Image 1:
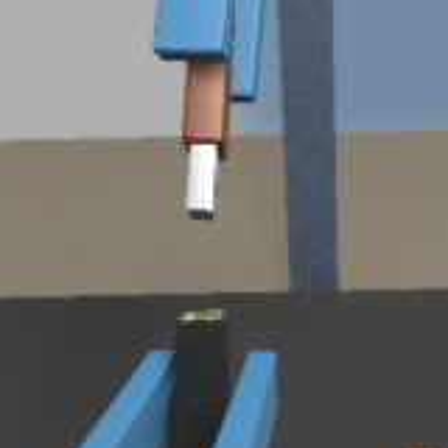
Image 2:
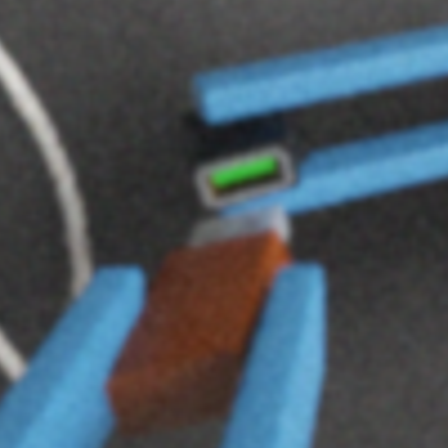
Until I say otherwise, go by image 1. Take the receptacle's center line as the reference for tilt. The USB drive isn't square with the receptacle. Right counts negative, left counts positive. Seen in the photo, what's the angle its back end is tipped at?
-5°

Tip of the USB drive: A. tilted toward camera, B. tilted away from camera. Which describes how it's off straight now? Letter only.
A
